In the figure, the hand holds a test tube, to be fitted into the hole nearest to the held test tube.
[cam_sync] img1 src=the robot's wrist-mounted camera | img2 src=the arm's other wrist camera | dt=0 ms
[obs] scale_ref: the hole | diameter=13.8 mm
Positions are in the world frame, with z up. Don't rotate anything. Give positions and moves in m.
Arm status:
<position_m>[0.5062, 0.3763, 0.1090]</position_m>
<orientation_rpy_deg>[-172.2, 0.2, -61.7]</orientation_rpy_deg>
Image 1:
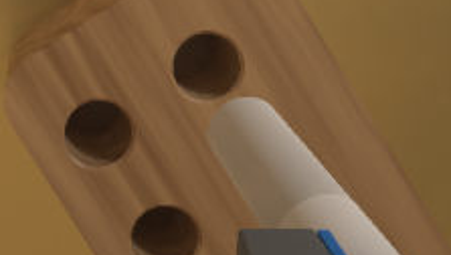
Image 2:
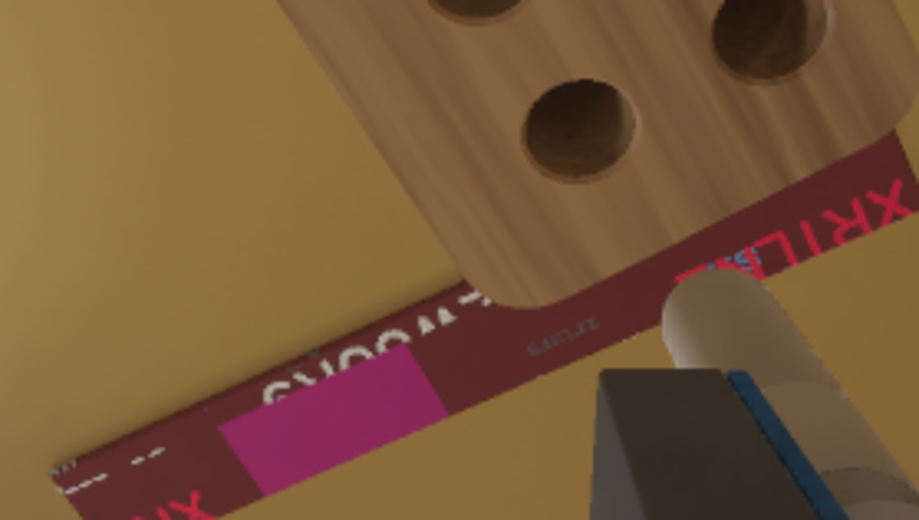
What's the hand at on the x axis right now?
0.5062
